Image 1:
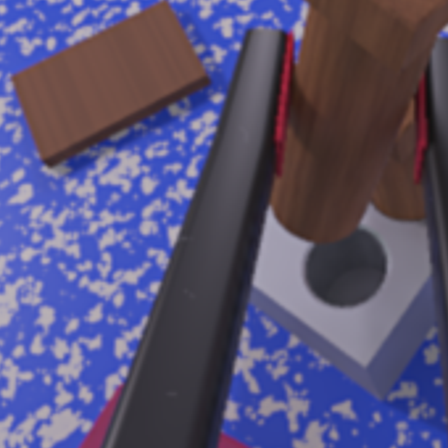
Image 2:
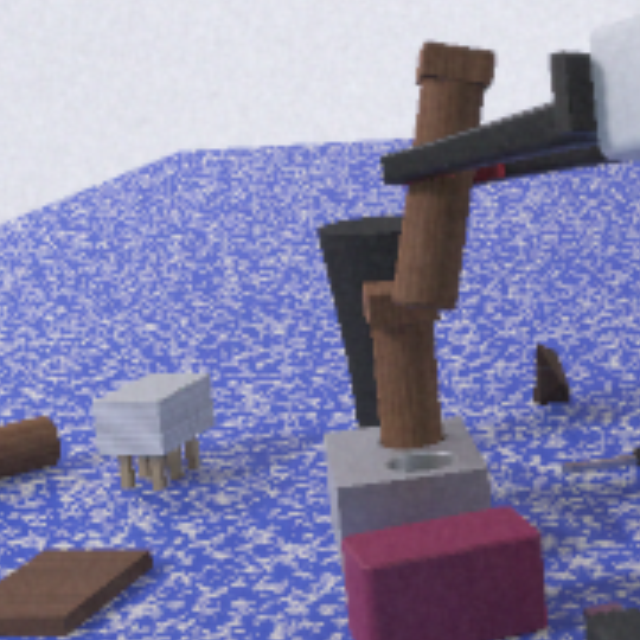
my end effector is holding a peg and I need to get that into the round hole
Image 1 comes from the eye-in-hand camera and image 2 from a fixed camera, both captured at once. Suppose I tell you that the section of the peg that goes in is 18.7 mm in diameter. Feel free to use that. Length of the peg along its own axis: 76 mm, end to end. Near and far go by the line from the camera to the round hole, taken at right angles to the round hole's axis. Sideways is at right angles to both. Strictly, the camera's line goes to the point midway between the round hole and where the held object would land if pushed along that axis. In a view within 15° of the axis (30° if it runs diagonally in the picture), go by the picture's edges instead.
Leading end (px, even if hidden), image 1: [317, 198]
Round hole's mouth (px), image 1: [346, 264]
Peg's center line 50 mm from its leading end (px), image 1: [364, 49]
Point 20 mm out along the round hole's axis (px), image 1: [332, 230]
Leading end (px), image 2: [423, 308]
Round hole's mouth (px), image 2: [421, 461]
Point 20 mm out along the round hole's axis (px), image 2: [416, 395]
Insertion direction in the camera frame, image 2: [0.06, 0.99, 0.15]
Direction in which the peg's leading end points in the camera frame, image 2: [-0.12, 0.99, -0.10]
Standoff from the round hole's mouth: 46.2 mm
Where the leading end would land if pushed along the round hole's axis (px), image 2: [436, 461]
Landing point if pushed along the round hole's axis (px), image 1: [352, 284]
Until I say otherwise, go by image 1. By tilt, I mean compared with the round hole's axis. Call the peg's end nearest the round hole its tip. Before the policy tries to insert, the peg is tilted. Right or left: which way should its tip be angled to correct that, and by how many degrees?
Right, 17 degrees
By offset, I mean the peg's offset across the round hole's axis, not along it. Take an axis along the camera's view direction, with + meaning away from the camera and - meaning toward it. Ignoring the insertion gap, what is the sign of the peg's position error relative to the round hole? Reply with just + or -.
-
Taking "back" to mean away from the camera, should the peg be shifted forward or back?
back
